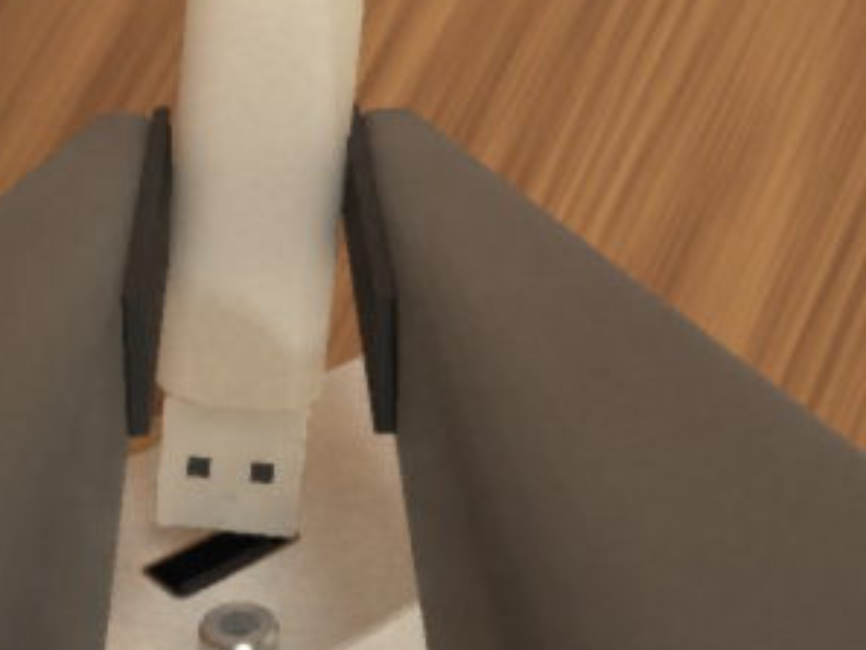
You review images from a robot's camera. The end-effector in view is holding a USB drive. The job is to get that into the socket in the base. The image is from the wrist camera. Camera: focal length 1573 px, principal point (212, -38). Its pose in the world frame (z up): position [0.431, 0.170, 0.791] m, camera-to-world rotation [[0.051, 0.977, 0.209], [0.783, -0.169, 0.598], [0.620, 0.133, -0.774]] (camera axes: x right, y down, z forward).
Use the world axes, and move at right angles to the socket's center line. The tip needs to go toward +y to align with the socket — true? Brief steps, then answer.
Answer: Move to the right ≈ -0.4 mm, along [0.00, 0.80, 0.60]
Move further from the camera ≈ -0.8 mm, along [0.00, 0.60, -0.80]
y: -0.4 × 0.8 + -0.8 × 0.6 = -0.8 mm
Final answer: no

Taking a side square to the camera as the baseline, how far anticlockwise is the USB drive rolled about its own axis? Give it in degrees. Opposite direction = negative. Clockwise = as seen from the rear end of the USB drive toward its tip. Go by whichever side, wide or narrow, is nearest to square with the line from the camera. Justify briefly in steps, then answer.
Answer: Across its tip, its midline runs from (154, 512) to (295, 525)
Square to the camera, that would run from (154, 510) to (295, 526)
So it's rolled about 2° anticlockwise
Final answer: 2

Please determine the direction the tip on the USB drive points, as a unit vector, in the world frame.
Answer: [0.99, -0.13, -0.06]

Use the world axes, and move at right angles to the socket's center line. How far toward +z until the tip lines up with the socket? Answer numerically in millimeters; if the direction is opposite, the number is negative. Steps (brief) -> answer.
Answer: Move to the right ≈ -0.4 mm, along [0.00, 0.80, 0.60]
Move further from the camera ≈ -0.8 mm, along [0.00, 0.60, -0.80]
z: -0.4 × 0.6 + -0.8 × -0.8 = 0.4 mm
Final answer: 0.4

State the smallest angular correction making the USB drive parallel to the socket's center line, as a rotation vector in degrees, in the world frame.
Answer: [0, -4, 7]

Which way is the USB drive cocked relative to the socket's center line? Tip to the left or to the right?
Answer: left

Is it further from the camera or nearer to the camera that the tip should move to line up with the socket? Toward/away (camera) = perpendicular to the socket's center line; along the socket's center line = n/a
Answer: nearer

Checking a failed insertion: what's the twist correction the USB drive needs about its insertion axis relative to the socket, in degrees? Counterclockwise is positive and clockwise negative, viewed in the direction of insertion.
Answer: 40°

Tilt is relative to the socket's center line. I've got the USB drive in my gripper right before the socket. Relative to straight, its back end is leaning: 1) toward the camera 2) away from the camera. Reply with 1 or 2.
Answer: 2

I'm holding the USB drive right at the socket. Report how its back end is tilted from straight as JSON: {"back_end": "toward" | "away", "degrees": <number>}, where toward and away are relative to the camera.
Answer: {"back_end": "away", "degrees": 2}
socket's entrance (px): (221, 553)
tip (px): (224, 518)
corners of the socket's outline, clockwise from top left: (144, 570), (259, 513), (297, 537), (181, 597)
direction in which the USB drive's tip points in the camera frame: [-0.09, 0.98, 0.18]
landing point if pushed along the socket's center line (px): (226, 547)
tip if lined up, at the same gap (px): (220, 524)
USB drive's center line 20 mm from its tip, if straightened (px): (212, 299)
